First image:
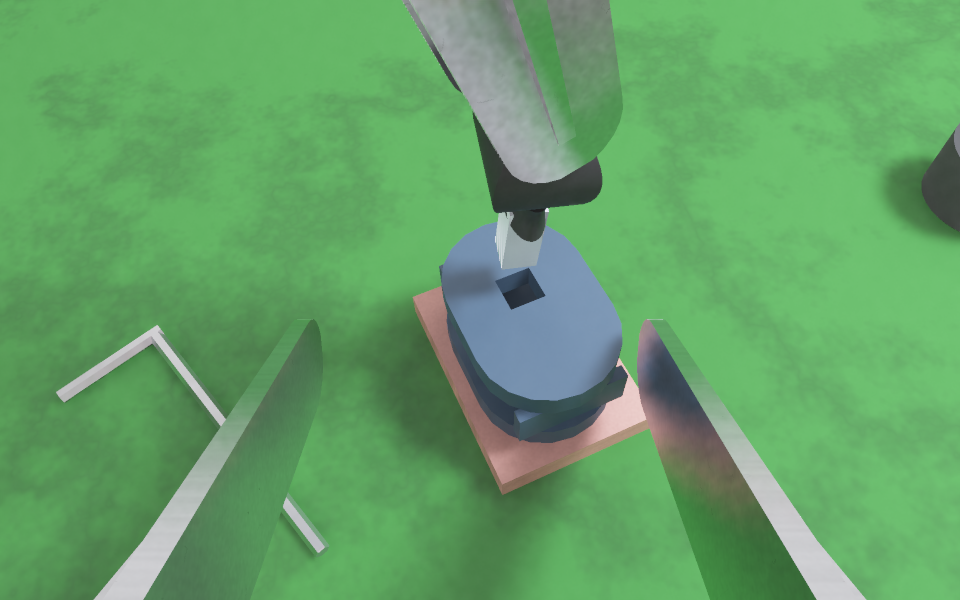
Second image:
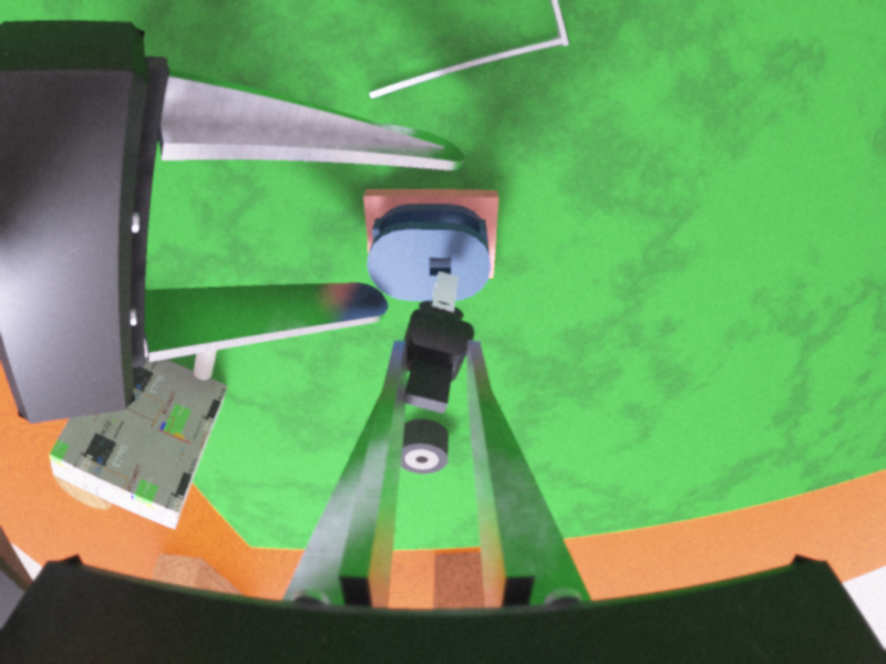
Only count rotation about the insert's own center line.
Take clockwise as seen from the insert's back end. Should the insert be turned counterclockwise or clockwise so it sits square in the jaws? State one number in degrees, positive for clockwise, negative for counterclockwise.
-14.1
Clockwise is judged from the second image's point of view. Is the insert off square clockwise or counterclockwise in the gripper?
clockwise
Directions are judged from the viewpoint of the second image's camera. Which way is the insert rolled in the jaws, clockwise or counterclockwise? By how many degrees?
14.1 degrees clockwise
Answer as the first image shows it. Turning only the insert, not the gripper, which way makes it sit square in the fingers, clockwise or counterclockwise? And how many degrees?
14.1 degrees counterclockwise
